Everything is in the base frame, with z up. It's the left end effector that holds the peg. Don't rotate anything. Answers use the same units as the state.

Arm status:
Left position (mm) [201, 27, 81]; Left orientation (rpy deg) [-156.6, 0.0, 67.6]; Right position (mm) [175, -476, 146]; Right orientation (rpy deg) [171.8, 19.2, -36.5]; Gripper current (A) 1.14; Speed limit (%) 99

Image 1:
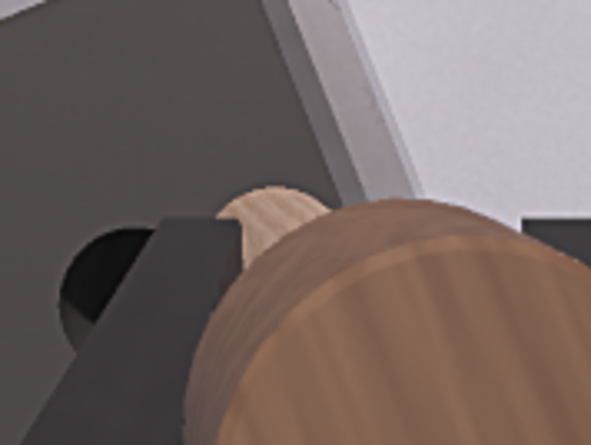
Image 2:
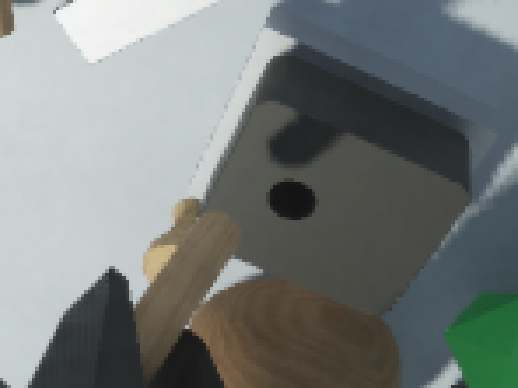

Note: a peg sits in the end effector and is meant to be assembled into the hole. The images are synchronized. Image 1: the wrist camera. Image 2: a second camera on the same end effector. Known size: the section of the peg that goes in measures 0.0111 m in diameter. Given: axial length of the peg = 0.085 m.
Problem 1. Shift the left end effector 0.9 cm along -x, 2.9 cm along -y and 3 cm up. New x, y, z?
[192, -2, 111]
